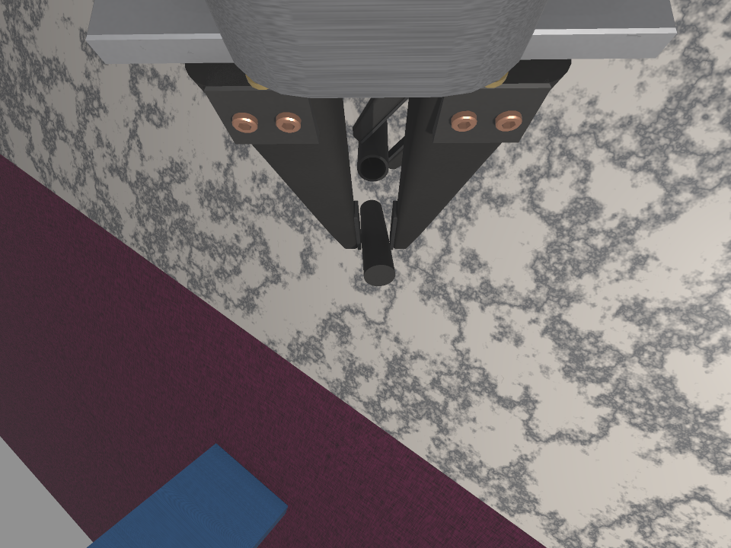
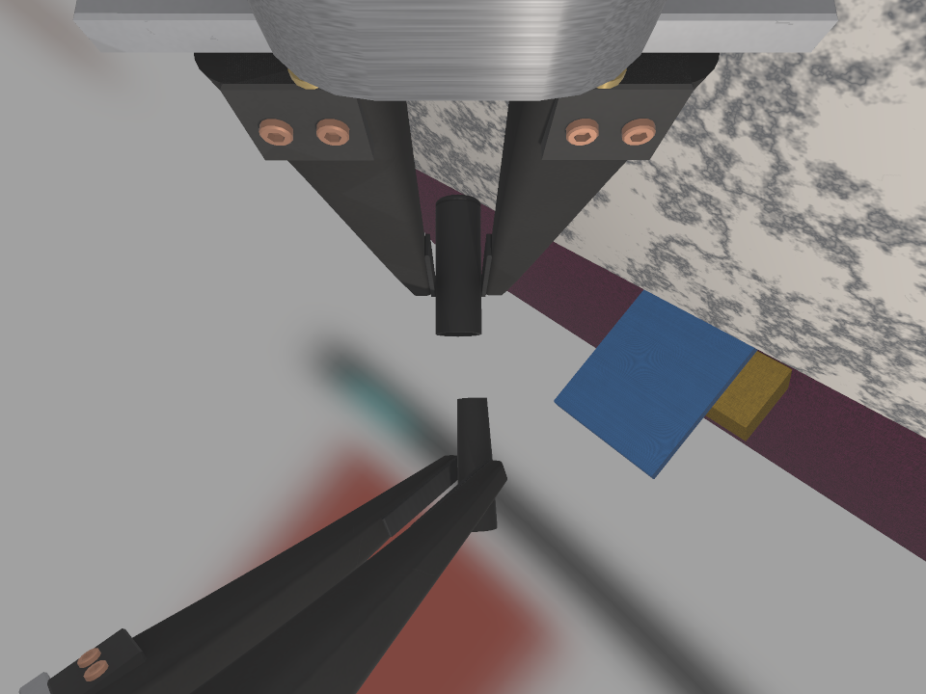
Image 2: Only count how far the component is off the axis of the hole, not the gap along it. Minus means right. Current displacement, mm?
-4.7 mm
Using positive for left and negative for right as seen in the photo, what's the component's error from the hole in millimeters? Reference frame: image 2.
-4.7 mm
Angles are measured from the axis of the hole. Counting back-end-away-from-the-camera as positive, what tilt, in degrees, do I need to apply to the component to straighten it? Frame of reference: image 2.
4.9 degrees
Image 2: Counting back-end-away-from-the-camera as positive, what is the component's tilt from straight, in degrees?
-4.9 degrees
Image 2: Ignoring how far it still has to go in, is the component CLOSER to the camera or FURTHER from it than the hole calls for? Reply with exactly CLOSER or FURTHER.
FURTHER
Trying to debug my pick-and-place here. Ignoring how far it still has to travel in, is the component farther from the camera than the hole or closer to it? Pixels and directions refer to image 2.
Farther
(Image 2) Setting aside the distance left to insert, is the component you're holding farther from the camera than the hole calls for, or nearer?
Farther
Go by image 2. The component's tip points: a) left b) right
a
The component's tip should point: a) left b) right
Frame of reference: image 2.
b
